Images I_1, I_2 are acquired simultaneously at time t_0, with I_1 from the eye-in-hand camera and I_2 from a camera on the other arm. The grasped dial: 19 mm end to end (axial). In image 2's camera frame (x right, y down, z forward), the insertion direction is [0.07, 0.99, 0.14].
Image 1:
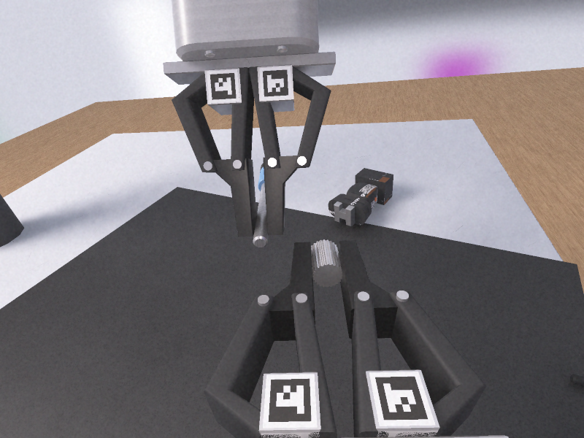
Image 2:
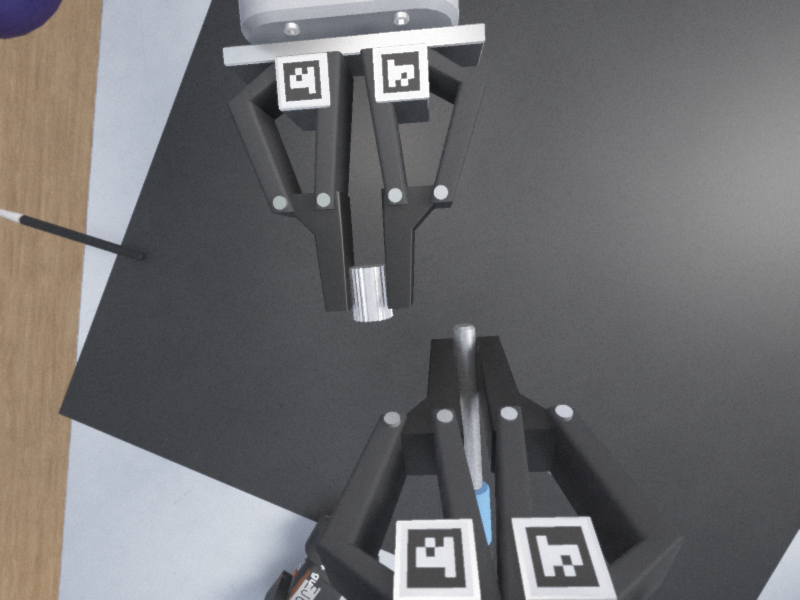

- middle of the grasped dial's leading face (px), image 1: (323, 250)
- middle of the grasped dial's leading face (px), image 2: (373, 317)
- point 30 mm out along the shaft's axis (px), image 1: (255, 284)
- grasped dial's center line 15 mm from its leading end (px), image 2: (369, 277)

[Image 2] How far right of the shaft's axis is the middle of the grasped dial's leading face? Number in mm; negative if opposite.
-32.8

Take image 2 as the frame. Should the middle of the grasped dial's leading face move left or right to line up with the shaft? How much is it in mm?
right, 32.8 mm
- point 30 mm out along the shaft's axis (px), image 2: (459, 241)
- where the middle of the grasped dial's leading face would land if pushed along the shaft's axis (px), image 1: (322, 245)
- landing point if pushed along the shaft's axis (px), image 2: (374, 328)
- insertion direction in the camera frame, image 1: [-0.01, -0.56, 0.83]
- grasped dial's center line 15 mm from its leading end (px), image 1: (326, 270)
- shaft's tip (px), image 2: (463, 325)

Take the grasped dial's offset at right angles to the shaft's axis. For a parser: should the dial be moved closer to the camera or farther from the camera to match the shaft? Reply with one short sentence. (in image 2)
It should be moved closer to the camera.

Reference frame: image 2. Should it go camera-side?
Yes.
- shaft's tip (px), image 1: (260, 243)
